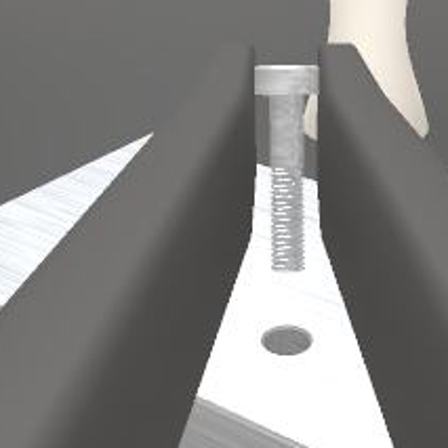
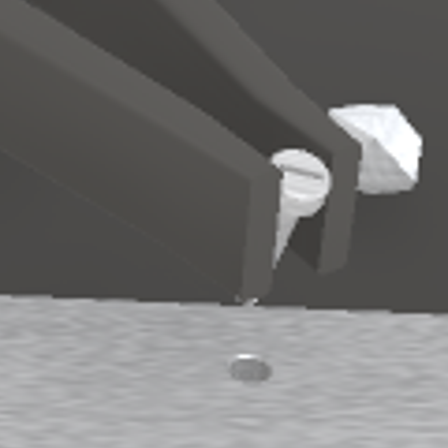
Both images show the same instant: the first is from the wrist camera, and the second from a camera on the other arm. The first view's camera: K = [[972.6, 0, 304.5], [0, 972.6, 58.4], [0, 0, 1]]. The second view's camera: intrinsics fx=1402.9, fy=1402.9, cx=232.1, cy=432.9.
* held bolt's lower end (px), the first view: (287, 269)
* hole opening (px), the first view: (286, 339)
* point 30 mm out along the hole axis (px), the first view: (287, 104)
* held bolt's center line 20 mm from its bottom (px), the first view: (286, 92)
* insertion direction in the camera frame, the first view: [-0.01, 0.95, 0.32]
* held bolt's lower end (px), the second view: (245, 292)
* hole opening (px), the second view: (249, 368)
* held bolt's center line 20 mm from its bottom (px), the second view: (292, 189)
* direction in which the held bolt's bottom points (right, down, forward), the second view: [-0.27, 0.52, 0.81]
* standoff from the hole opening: 10.9 mm
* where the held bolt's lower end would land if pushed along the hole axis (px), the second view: (239, 359)
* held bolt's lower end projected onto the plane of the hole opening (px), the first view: (287, 351)
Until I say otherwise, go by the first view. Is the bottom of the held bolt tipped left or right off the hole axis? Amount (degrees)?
0 deg
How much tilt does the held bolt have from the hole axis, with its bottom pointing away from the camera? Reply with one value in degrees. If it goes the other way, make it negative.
-20
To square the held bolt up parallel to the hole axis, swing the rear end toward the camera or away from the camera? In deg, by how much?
toward, 20 deg
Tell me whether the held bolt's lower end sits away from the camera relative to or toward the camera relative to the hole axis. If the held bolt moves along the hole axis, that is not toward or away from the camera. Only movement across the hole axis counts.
toward
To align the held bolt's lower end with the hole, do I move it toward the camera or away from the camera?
away
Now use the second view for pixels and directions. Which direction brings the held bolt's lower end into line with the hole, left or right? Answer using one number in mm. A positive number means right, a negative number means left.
1.5
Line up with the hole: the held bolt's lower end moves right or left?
right
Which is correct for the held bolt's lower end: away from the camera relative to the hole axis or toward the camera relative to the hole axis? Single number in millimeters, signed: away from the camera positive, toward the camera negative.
1.7
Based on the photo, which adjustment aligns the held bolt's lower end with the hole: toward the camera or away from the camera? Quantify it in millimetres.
toward, 1.7 mm
